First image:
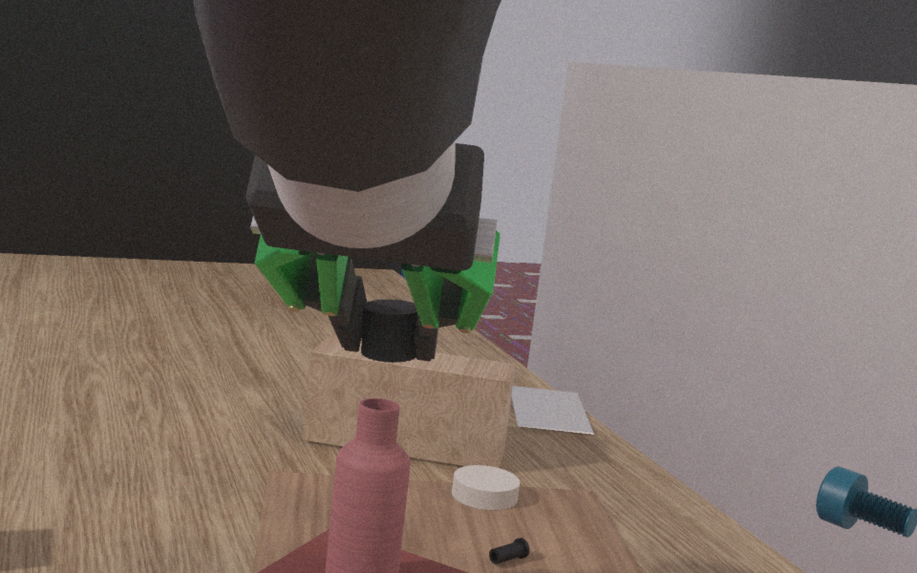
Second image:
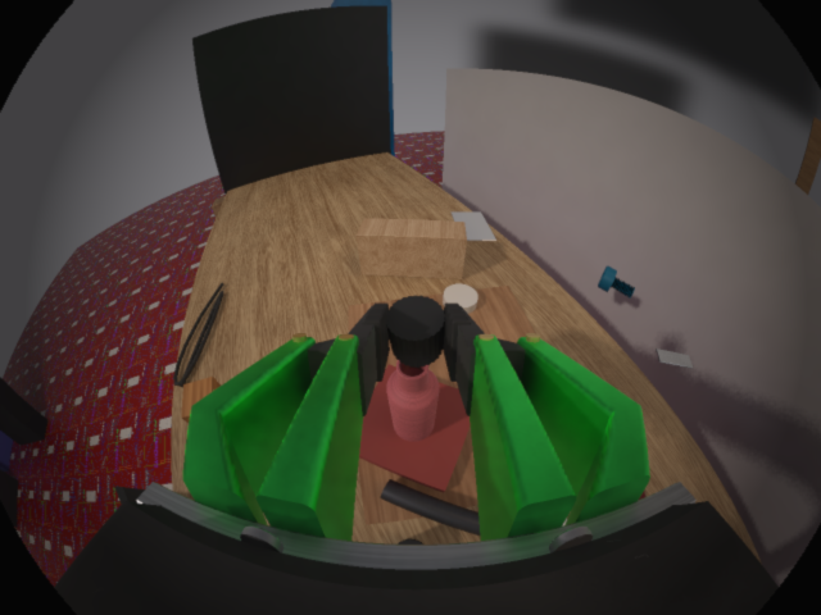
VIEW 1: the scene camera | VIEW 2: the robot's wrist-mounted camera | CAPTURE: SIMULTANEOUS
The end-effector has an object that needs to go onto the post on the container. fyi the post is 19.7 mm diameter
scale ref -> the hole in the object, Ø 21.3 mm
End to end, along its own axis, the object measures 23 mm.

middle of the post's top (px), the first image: (379, 404)
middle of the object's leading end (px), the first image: (389, 353)
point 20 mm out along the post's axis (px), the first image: (383, 364)
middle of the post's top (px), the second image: (412, 365)
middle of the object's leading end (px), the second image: (417, 344)
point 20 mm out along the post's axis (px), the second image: (412, 345)
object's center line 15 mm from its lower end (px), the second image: (416, 326)
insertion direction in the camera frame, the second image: [0.00, 0.70, 0.71]
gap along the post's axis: 27.1 mm
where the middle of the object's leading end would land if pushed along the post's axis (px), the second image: (417, 372)
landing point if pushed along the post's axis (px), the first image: (384, 408)
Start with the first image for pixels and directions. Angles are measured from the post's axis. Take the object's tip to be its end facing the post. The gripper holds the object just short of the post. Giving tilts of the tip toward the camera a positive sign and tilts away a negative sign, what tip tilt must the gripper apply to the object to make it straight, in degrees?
+2°
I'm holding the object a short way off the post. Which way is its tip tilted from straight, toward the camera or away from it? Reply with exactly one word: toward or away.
away
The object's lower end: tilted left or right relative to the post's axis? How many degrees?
right, 3°
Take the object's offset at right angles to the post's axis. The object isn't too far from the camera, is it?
No, it isn't.
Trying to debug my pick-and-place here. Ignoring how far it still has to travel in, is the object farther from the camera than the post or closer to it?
Closer
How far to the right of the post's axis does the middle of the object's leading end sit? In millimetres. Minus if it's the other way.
+2.4
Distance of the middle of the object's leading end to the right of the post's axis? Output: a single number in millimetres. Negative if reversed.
+2.4
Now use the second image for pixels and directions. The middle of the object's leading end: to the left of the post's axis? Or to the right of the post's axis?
right
